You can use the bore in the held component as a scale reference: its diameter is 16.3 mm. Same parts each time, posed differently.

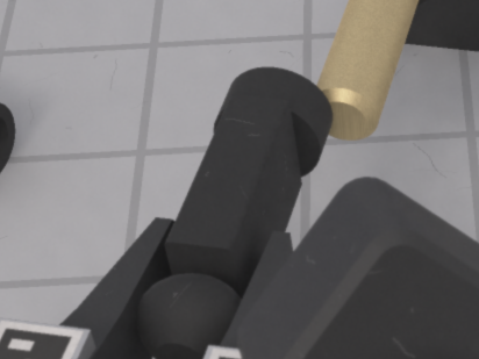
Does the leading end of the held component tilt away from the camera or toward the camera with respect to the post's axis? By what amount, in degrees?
0°

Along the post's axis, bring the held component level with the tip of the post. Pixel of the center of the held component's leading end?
[280, 106]

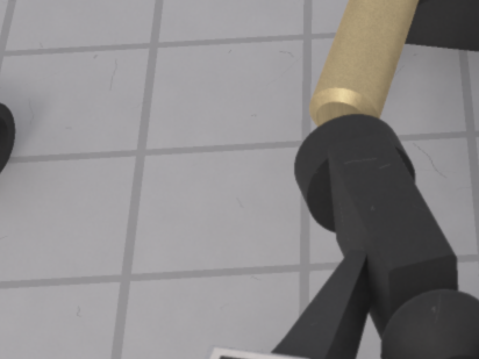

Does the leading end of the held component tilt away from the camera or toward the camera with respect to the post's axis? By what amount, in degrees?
Away, 19°

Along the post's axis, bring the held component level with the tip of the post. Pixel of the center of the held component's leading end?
[357, 129]

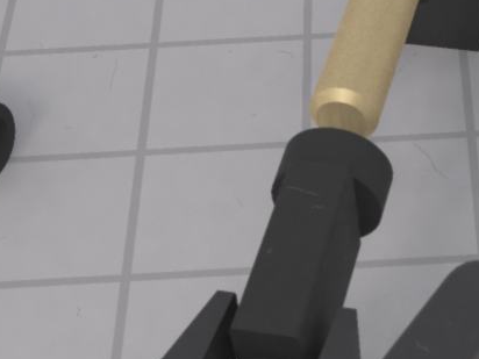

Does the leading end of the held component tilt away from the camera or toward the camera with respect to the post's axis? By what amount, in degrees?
Toward, 4°

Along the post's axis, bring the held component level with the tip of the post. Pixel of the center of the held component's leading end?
[353, 122]

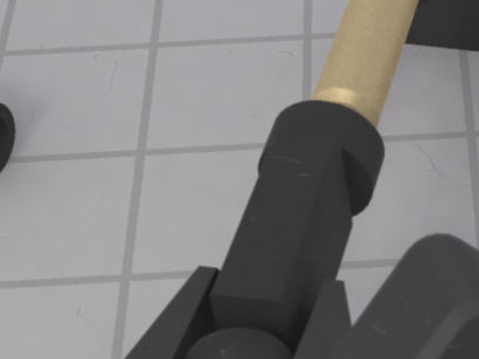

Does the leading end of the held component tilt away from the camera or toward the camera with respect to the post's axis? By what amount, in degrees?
0°

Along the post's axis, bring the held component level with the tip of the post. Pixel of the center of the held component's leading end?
[349, 82]
